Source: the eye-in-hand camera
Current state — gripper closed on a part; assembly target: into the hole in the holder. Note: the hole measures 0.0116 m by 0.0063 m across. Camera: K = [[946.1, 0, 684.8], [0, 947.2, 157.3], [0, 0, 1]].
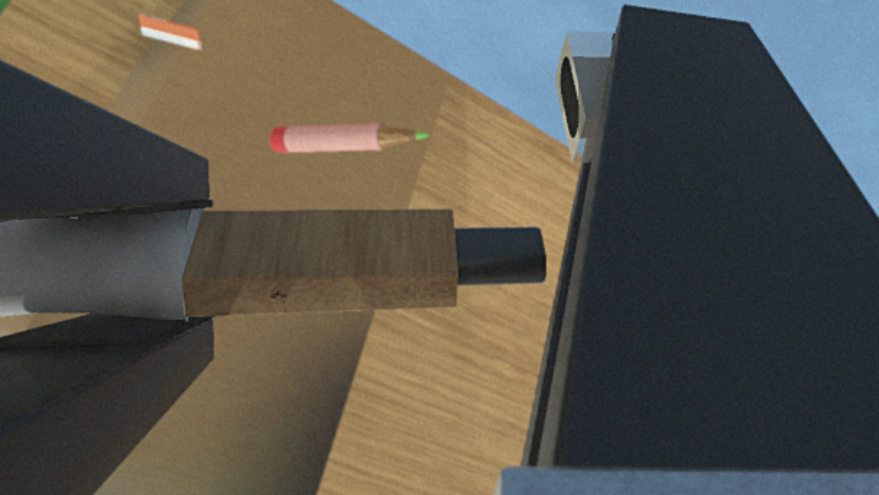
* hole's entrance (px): x=569, y=96
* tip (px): x=541, y=254
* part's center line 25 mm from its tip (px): x=358, y=258
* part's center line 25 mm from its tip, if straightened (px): x=358, y=265
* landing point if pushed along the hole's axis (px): x=545, y=254
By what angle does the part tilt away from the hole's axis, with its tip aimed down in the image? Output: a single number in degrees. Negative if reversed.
1.8
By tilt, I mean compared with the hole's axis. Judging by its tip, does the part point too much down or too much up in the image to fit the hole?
down
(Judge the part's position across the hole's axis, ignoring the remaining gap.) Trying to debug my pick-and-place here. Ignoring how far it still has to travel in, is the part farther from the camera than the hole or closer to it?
Farther
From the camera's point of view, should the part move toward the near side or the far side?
Toward the near side.
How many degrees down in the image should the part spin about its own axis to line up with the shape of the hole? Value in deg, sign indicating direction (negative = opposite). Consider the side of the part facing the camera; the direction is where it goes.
22.8
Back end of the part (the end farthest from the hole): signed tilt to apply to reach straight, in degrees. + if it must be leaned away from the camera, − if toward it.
-3.7°
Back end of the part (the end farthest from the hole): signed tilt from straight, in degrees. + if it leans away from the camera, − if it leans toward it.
3.7°
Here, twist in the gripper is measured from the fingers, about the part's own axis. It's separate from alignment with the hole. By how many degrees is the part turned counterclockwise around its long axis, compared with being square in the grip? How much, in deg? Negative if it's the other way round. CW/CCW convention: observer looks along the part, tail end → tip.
-31.1
